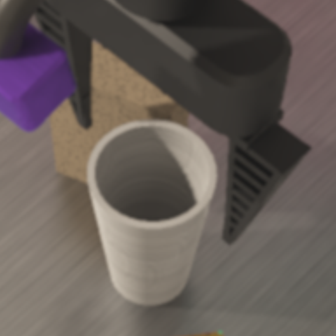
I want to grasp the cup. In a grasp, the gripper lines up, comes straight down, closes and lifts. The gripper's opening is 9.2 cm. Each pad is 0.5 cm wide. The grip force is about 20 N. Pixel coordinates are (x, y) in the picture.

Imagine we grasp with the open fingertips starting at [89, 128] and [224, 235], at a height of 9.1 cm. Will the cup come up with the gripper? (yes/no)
yes
